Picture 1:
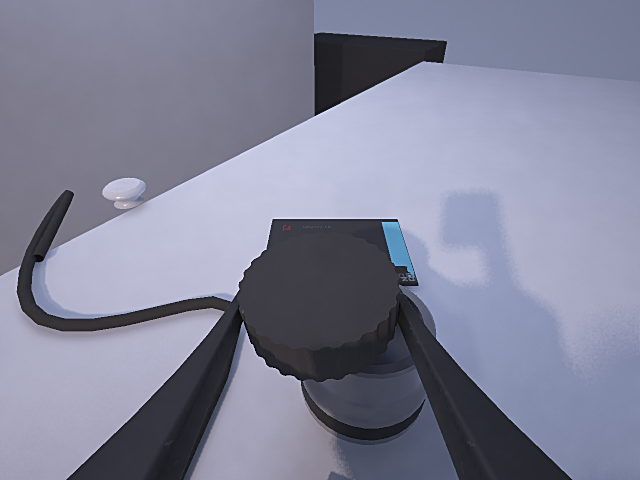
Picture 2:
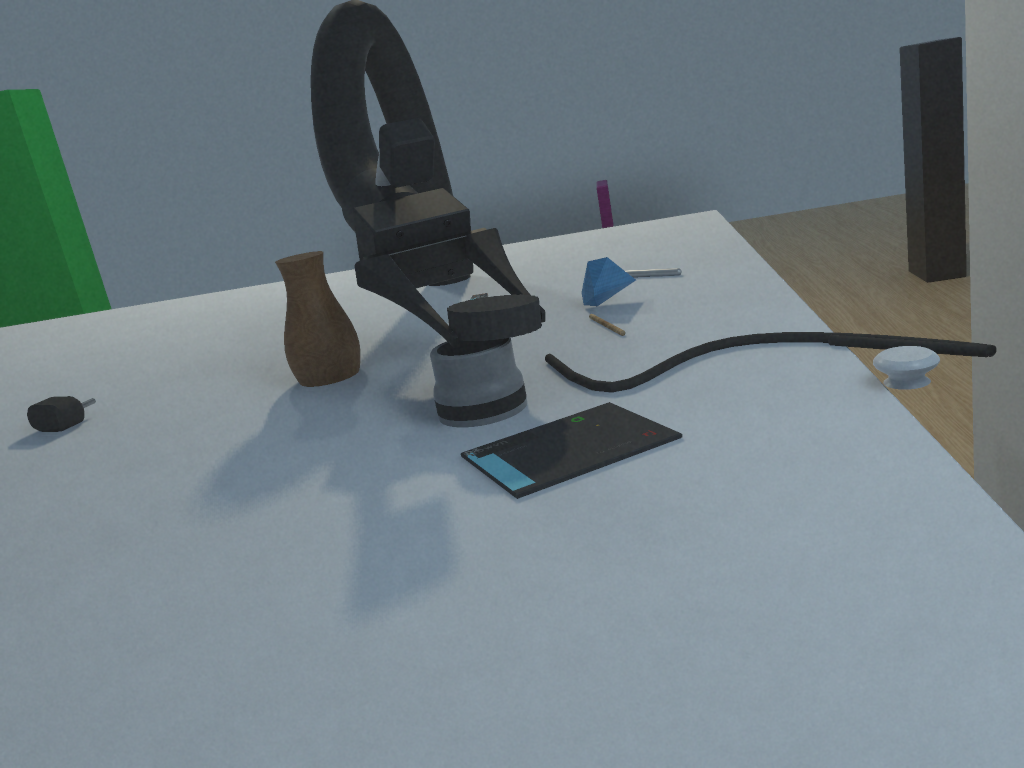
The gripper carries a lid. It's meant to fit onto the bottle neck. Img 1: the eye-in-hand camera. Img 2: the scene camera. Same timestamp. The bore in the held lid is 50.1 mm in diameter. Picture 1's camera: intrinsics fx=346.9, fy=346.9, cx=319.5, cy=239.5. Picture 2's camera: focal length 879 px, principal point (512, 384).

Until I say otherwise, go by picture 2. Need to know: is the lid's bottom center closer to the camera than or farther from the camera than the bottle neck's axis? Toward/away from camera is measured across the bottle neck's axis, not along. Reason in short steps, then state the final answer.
Picture 2: bottom at (496, 330), bottle neck at (470, 344)
Picture 1: bottom at (321, 312), bottle neck at (369, 318)
Let g be the gap along the axis, d the offset away from picture 2's camera, and s the offset to the right in picture 2
s ≈ 16.5 mm
In picture 2 it looks 5.1 mm out along the axis: 0.97 g + 0.25 d = 5.1
In picture 1 it looks -0.8 mm out along the axis: 0.66 g - 0.74 d + 0.11 s = -0.8
Solving: g = 3.5 mm, d = 6.7 mm
=> Farther

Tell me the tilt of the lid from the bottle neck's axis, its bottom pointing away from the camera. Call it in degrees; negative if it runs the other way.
-3

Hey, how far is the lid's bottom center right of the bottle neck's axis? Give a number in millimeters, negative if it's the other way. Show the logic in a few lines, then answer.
Bottom at (496, 330), bottle neck at (470, 344)
Gap along the axis ≈ 3.5 mm
Pushed straight on, it lands at (497, 336)
Its miss has a component of 28.3 px right
Scale that way ≈ 1.71 px/mm
Offset = 28.3 / 1.71 = 16.5 mm
=> 16.5

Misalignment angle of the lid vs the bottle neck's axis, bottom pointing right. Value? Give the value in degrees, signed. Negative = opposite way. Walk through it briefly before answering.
Bottom at (496, 330)
10 mm back along its center line: (494, 314)
If it were straight, that would be at (493, 314)
The difference has a component of 1.2 px right
At about 1.71 px/mm, that's 1.2 / 1.71 = 0.7 mm
Its tail end leans asin(0.7 / 10) = 4° that way, so its bottom points left
=> -4
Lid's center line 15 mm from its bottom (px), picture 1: (318, 283)
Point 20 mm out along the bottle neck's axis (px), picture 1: (374, 278)
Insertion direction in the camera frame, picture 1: [0.00, 0.80, 0.59]
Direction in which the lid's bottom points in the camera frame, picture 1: [0.08, 0.78, 0.62]
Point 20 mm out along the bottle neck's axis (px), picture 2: (463, 311)
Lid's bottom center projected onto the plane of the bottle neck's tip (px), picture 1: (321, 319)
